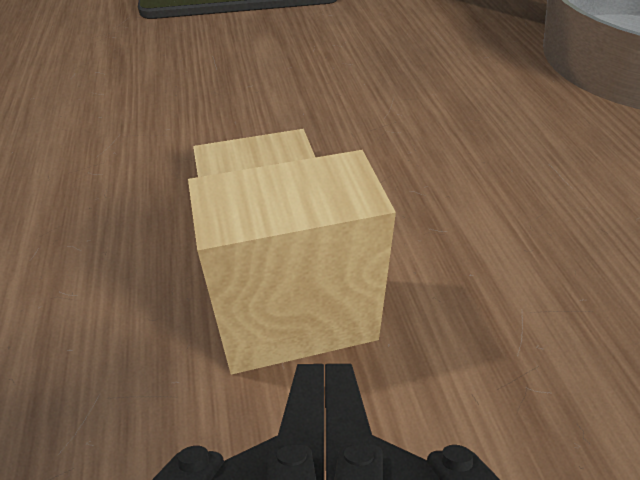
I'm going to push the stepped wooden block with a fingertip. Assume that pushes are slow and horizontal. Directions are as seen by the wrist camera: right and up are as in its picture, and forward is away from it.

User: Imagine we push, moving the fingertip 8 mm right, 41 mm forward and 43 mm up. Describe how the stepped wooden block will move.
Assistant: It slides, and turns counterclockwise by about 10° (seen from above).

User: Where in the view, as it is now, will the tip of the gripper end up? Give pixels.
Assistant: (349, 211)

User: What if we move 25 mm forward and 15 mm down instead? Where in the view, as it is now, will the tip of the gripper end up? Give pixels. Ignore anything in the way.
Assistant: (323, 415)

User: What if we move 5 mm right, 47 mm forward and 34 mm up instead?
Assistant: (338, 239)

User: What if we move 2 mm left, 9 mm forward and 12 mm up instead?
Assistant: (314, 328)

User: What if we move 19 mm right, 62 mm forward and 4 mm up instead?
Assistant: (378, 326)
